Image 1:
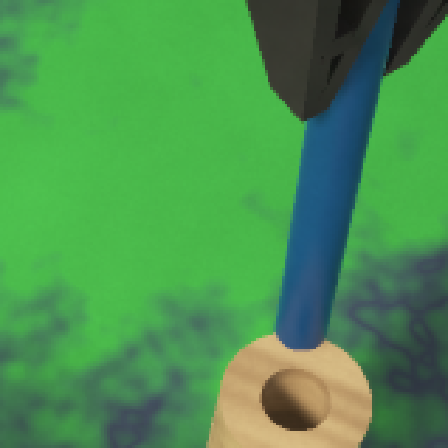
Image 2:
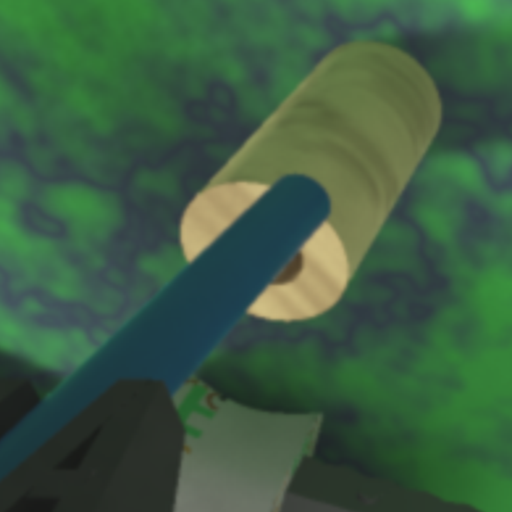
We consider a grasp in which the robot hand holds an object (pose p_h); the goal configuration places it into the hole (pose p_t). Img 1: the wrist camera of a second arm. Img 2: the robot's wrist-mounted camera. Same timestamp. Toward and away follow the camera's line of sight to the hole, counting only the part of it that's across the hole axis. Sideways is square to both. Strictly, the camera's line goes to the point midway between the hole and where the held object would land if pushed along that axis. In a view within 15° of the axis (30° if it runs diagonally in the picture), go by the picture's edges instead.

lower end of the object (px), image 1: (300, 329)
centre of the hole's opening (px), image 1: (296, 399)
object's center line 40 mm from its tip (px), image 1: (337, 131)
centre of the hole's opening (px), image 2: (265, 254)
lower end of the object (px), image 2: (301, 201)
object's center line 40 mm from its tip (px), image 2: (137, 371)
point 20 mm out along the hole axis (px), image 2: (197, 346)
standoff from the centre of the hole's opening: 0.5 mm
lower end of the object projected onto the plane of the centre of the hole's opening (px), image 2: (302, 199)
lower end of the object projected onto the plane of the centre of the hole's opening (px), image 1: (300, 331)
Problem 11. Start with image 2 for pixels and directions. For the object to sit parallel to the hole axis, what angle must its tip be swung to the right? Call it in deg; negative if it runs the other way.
-4
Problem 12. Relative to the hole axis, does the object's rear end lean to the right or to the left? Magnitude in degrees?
left, 4°
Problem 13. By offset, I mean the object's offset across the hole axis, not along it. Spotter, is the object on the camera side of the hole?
Yes
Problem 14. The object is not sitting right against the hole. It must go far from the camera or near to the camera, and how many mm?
Far from the camera, by 10.9 mm.
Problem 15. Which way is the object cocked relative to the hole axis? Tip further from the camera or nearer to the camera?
further
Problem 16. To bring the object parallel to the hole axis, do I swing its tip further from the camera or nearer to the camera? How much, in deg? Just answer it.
nearer, 5°
